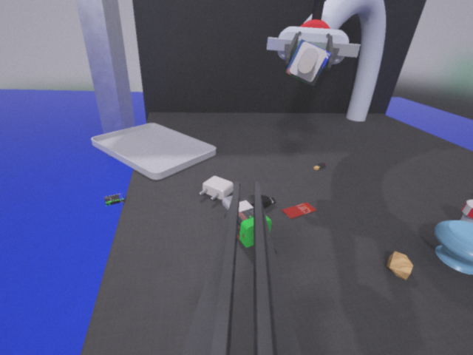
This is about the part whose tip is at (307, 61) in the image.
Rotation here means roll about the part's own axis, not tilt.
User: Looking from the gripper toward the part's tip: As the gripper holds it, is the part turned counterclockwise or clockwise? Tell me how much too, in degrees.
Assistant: 18° counterclockwise
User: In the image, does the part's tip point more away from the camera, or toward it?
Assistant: toward
